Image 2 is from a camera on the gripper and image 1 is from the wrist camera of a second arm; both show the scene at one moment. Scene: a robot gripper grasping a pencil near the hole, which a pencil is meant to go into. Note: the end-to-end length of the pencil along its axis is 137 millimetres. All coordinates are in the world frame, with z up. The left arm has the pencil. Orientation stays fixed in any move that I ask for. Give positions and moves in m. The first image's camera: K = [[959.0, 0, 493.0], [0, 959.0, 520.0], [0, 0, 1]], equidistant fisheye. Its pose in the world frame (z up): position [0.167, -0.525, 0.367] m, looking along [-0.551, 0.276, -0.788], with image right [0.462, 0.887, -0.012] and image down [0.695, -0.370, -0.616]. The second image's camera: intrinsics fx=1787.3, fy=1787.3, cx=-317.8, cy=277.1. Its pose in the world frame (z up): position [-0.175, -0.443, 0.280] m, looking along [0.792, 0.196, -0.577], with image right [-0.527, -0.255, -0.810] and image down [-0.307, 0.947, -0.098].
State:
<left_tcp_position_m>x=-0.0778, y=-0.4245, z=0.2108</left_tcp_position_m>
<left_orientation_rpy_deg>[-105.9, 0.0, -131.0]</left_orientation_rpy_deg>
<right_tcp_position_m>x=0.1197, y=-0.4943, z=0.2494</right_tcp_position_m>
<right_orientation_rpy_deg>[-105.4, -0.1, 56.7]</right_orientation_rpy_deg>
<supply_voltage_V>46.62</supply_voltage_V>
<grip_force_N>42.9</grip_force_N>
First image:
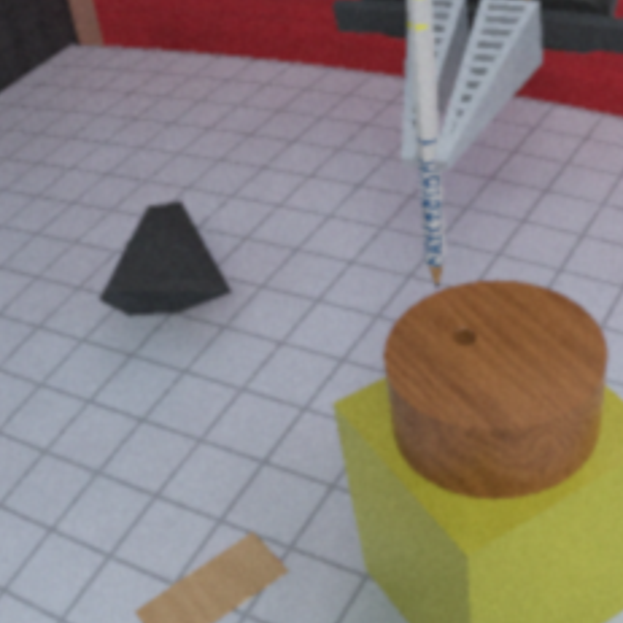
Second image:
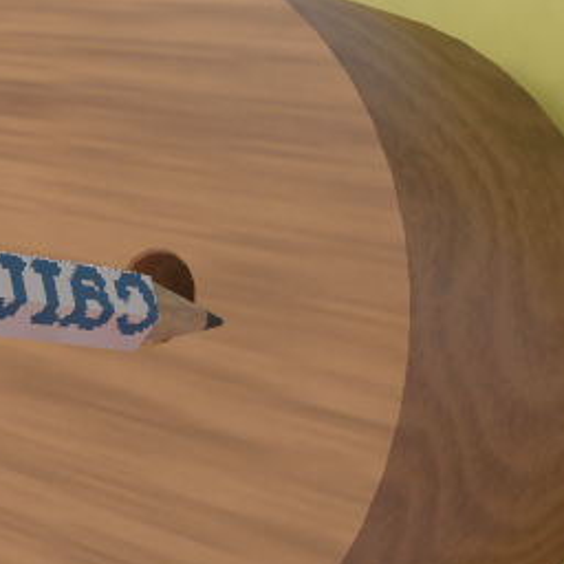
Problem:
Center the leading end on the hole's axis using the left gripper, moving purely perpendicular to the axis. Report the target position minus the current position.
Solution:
x=0.0163, y=0.0021, z=0.0000
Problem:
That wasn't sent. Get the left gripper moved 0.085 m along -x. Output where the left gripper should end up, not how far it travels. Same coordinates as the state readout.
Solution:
x=-0.1628, y=-0.4245, z=0.2108
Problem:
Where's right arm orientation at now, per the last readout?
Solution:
[-105.4, -0.1, 56.7]
